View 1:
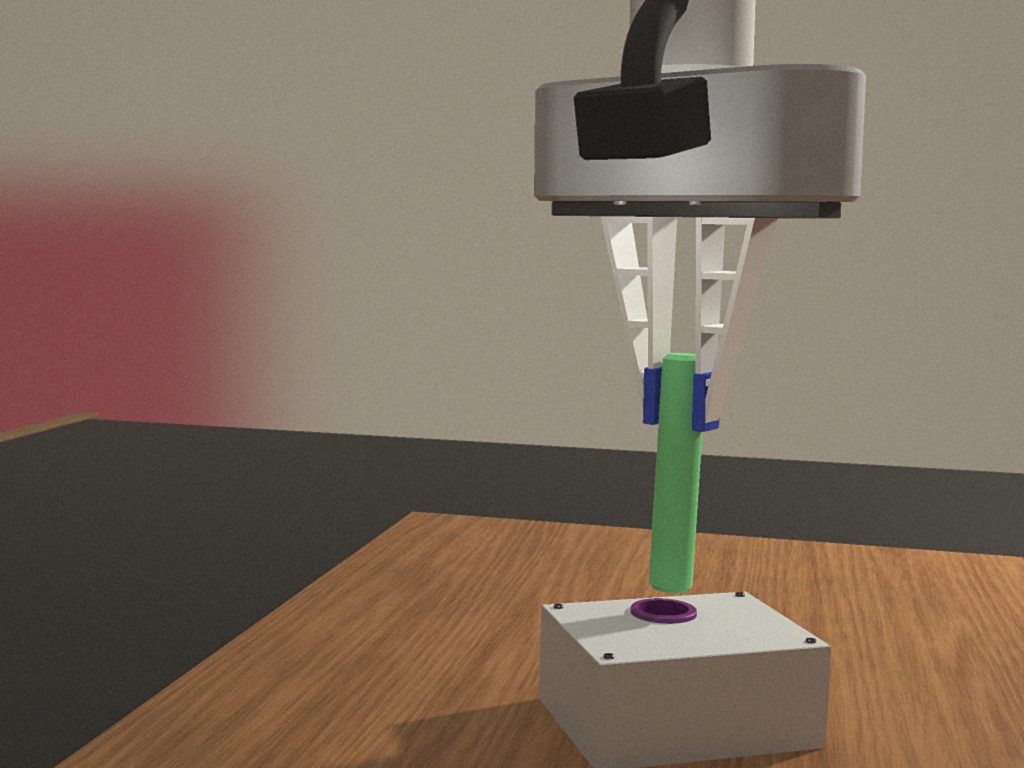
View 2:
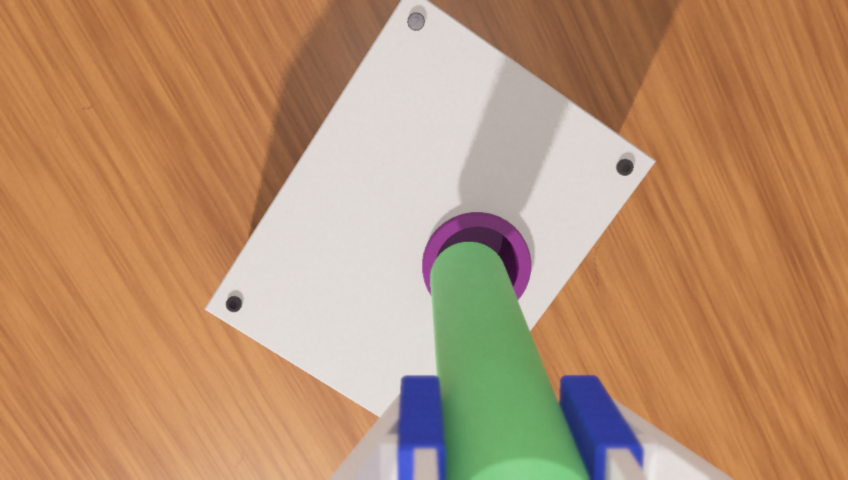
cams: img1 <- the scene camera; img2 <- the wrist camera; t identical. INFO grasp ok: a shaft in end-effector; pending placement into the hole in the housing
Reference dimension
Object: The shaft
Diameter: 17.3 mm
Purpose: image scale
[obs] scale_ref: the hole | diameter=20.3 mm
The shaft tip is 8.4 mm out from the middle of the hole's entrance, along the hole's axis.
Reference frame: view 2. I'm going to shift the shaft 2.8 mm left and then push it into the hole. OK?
Not yet. That move goes the wrong way. Tilt the shaft's tail end 3 deg toward the top of the picture, pivoting on its tip. Shift the shaft 2.8 mm right. Then guide it straight in.
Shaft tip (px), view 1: (670, 588)
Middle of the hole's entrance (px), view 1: (663, 607)
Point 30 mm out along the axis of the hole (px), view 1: (666, 534)
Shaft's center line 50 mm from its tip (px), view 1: (677, 465)
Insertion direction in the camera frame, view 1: [-0.02, 0.99, 0.13]
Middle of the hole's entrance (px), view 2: (476, 267)
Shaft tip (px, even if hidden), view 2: (467, 275)
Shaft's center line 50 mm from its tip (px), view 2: (488, 367)
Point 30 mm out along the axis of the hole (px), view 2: (488, 304)
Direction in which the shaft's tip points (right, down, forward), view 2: [0.00, -0.26, 0.97]
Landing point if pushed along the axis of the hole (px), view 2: (465, 266)
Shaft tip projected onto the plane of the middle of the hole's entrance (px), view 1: (669, 609)
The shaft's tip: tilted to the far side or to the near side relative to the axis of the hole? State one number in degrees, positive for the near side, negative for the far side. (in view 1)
+2
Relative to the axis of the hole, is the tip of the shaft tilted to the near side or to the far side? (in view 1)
Near side
